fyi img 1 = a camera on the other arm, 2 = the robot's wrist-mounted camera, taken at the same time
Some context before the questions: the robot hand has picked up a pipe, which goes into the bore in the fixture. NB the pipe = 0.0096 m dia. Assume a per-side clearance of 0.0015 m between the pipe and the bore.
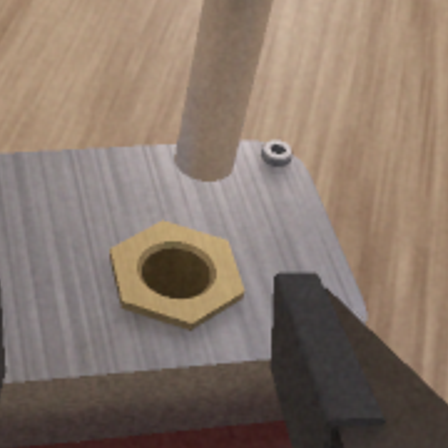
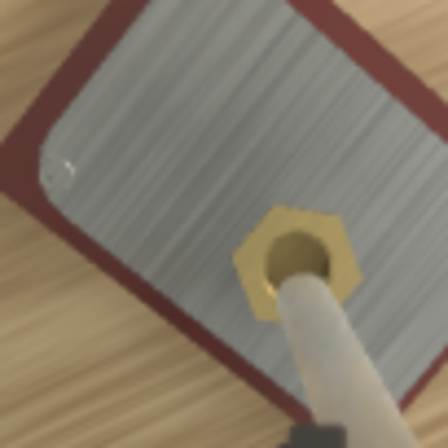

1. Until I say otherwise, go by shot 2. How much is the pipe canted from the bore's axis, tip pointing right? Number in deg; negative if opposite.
-2
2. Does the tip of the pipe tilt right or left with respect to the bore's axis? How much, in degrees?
Left, 2 degrees
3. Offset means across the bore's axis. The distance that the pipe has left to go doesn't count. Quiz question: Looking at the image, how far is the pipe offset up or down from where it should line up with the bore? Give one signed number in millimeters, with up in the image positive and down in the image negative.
-1.8 mm
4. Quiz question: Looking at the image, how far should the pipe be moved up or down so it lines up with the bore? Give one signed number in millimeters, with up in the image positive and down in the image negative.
+1.8 mm
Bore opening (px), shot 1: (176, 269)
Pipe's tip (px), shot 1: (204, 161)
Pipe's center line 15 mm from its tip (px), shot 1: (220, 84)
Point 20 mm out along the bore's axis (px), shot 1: (190, 186)
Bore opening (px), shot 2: (297, 268)
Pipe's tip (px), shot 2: (304, 300)
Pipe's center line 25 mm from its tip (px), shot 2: (317, 330)
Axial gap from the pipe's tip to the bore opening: 26.5 mm
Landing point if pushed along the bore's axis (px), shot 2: (297, 277)
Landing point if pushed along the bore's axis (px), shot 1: (184, 275)
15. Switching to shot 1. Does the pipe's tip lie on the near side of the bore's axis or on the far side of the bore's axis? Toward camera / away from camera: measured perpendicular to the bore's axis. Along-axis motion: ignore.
Near side
